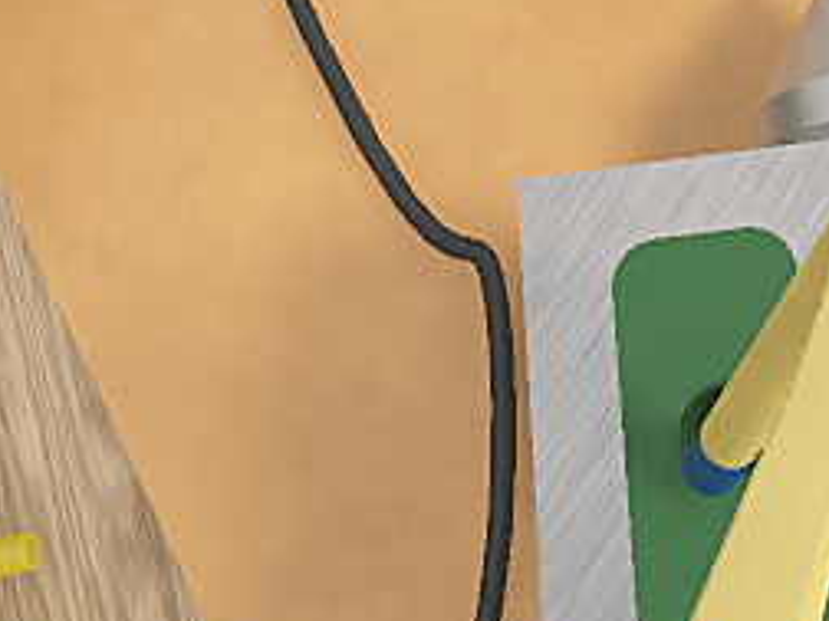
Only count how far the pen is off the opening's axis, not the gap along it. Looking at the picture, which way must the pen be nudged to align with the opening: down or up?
Up
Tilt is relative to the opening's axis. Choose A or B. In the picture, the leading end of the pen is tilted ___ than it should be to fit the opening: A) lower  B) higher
A
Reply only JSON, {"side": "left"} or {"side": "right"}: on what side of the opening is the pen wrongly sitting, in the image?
{"side": "left"}
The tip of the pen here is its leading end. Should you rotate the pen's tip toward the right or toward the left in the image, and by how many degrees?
Toward the right, 20°
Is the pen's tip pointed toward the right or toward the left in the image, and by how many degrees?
Toward the left, 20°
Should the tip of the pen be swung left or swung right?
It should be swung right.
